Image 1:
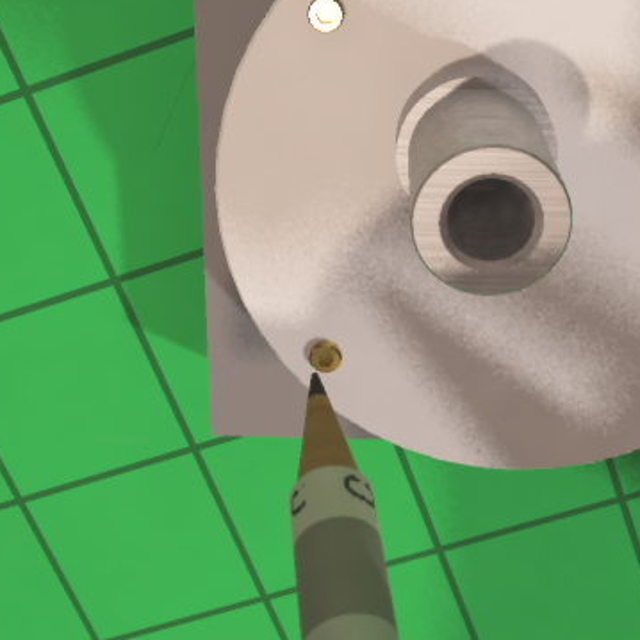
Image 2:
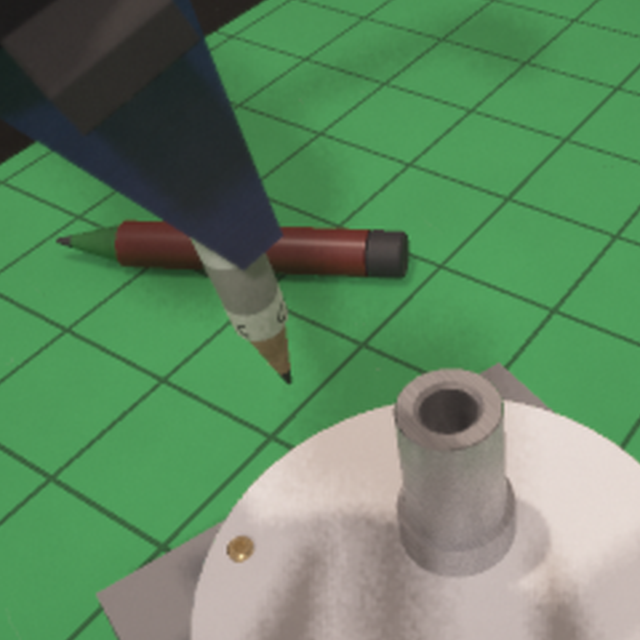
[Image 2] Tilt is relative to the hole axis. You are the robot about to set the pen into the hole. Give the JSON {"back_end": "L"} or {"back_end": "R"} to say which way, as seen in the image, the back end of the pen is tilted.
{"back_end": "L"}
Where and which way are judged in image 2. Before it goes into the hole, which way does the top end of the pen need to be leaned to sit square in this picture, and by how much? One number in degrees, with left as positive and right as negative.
-5.1°
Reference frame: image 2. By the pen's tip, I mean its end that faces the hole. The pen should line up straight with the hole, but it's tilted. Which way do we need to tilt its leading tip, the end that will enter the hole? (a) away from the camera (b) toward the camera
b
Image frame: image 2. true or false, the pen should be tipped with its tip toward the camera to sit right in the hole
true
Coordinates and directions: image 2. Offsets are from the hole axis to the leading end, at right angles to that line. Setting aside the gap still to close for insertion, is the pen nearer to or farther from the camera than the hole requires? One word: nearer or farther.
farther
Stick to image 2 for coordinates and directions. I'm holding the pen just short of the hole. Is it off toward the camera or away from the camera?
It's off away from the camera.
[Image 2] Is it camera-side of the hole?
No.
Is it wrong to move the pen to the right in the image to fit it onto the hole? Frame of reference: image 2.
No
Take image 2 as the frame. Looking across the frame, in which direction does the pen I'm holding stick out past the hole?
To the left.
